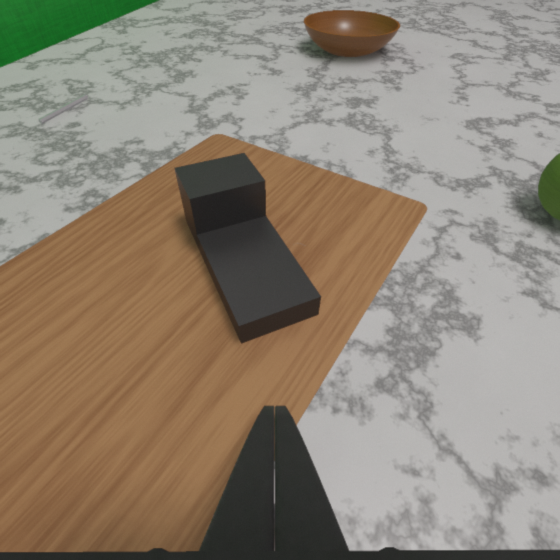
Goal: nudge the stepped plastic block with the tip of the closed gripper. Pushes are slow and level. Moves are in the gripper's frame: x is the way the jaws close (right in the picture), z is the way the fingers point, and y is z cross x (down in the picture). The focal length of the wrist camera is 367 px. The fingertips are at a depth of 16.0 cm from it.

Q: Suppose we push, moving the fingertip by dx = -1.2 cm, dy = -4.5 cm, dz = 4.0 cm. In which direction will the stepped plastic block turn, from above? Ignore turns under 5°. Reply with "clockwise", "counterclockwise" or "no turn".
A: no turn

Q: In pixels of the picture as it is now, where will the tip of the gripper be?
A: (253, 305)

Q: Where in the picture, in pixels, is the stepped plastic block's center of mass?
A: (236, 232)

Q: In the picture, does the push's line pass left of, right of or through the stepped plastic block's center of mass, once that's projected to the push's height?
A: Through it

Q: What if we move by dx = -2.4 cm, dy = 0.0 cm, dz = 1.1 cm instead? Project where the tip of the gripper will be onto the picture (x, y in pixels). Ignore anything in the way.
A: (223, 405)

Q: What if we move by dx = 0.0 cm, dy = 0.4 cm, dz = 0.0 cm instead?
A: (274, 423)
